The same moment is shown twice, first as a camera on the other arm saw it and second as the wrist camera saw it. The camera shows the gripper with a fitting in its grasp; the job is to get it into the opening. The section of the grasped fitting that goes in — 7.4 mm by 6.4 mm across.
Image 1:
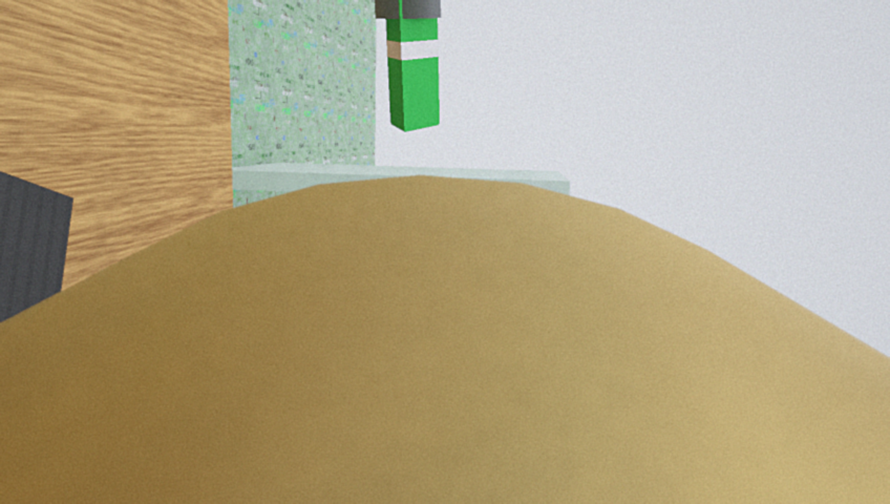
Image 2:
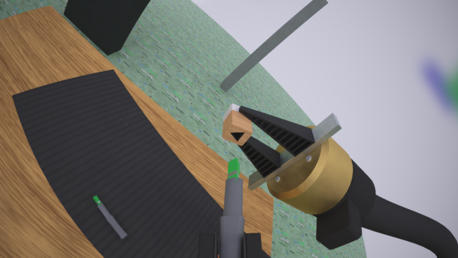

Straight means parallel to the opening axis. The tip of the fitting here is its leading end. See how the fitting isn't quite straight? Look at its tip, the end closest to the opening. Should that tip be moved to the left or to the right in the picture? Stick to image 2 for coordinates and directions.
Left

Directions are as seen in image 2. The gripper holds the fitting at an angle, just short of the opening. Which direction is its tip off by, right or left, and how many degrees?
Right, 2 degrees

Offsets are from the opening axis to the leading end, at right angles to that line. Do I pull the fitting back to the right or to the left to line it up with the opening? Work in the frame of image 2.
right

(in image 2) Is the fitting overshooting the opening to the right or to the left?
left

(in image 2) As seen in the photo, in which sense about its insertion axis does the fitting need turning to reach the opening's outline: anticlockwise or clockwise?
clockwise

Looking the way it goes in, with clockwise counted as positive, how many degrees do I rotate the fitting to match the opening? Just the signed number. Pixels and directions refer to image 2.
+42

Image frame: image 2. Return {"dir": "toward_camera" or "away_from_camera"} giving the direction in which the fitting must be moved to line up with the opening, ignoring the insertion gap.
{"dir": "toward_camera"}

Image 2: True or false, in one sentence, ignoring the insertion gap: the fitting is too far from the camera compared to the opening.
True, it is too far from the camera.

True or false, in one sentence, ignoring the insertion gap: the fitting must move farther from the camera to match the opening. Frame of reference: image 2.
False, it must not move farther from the camera.
